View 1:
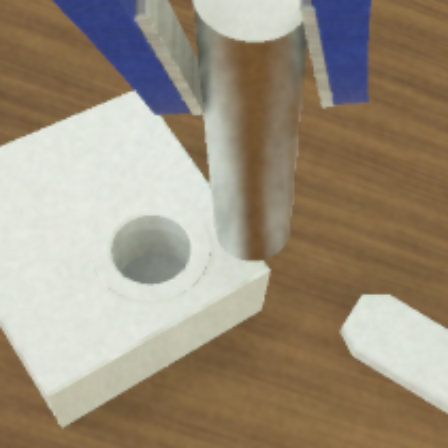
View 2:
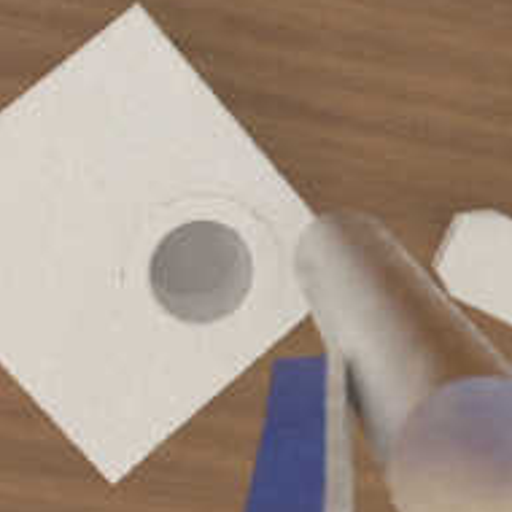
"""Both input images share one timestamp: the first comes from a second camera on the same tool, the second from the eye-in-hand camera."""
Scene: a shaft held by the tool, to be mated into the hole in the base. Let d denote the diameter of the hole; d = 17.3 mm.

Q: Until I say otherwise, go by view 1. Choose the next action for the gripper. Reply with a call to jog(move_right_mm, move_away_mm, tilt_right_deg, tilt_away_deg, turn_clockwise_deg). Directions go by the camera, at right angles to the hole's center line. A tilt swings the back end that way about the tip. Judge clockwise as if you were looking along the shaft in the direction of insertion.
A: jog(-21.8, -1.3, 4, 2, 0)

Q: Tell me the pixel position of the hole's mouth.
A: (151, 247)

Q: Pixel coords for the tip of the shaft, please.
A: (253, 227)

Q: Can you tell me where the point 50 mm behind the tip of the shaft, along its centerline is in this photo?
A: (252, 106)

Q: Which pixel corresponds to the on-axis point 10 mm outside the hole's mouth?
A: (150, 228)

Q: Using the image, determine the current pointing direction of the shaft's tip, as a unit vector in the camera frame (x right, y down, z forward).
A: [-0.18, 0.43, 0.89]

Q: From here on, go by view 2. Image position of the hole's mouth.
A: (202, 272)

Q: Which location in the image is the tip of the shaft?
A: (344, 260)

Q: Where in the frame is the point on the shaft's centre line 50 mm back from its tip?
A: (409, 359)

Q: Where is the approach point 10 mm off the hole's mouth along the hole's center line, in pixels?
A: (208, 285)

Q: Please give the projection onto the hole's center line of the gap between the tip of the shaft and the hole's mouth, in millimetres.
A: 10.6 mm

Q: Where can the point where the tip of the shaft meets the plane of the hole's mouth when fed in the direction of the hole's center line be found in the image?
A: (330, 248)

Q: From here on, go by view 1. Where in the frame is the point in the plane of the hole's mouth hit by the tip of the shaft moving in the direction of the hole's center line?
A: (249, 247)

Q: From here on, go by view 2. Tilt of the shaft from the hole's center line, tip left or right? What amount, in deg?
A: right, 4.1°

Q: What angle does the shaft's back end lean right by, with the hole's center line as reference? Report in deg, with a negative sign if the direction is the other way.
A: -4.1
